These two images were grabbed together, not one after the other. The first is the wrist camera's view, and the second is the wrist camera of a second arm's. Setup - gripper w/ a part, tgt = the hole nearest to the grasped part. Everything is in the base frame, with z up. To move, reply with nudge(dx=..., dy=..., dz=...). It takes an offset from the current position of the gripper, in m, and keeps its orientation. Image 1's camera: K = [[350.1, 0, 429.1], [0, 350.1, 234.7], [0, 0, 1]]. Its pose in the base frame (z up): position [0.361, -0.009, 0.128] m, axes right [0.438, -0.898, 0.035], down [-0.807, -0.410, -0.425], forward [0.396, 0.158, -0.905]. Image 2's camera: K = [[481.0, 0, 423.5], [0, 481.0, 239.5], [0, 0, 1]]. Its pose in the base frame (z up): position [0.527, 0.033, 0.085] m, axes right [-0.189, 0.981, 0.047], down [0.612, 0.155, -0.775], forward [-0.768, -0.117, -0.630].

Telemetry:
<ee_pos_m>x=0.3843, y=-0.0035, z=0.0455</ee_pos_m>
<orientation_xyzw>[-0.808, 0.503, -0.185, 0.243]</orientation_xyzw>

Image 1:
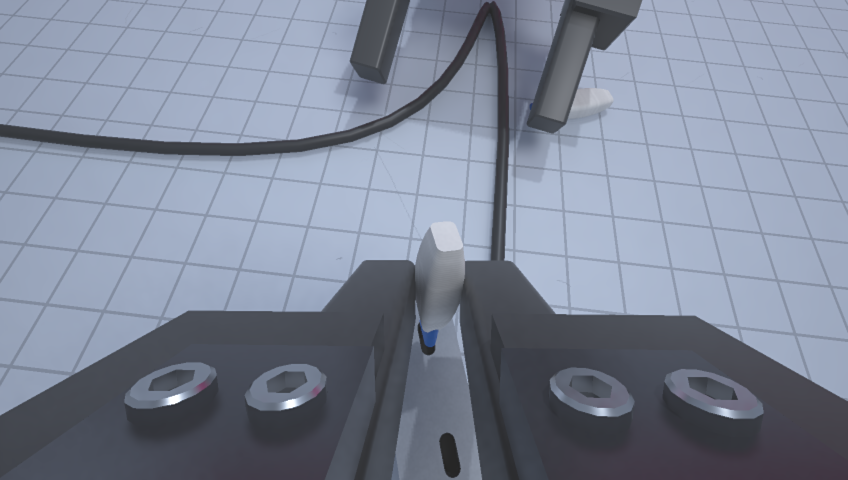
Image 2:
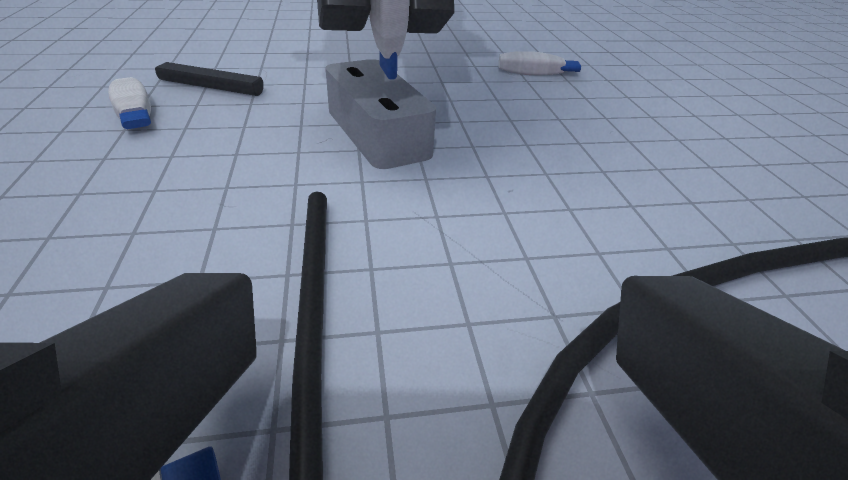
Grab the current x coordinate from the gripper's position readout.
0.3843 m

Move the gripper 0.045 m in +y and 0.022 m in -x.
nudge(dx=-0.0220, dy=0.0450, dz=0.0000)

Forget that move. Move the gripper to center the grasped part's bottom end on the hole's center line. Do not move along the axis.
nudge(dx=0.0002, dy=0.0001, dz=0.0000)
